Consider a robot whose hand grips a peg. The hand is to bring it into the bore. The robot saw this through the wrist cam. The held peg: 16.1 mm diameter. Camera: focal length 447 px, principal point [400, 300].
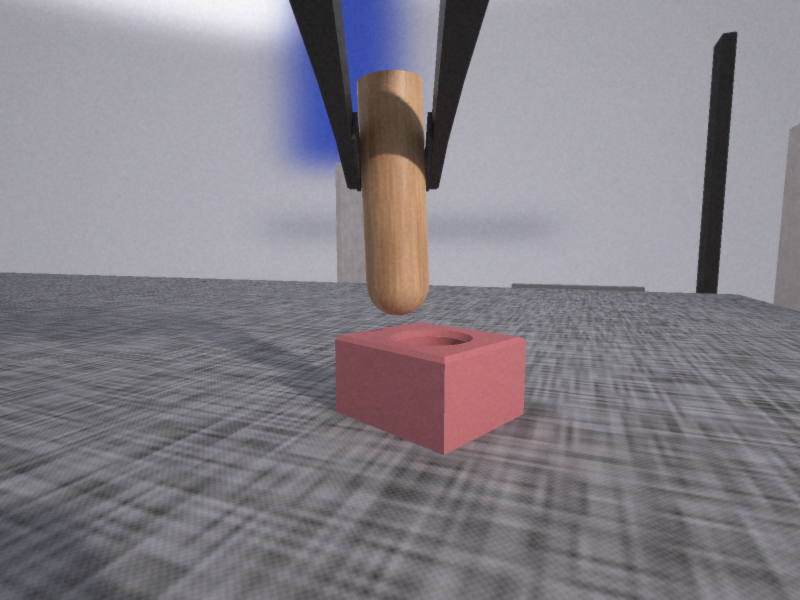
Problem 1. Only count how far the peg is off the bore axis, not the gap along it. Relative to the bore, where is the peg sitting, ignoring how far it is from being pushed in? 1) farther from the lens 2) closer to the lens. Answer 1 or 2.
1
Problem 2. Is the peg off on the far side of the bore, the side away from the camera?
Yes
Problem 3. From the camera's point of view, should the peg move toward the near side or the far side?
Toward the near side.
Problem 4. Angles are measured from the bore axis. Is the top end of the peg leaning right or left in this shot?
Left.
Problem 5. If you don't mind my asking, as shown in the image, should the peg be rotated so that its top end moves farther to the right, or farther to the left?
Its top end should move 2° farther to the right.
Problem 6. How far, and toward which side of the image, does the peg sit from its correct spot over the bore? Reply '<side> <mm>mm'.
left 8.3mm
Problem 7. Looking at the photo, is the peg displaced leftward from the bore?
Yes
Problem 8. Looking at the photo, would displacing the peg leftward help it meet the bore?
No
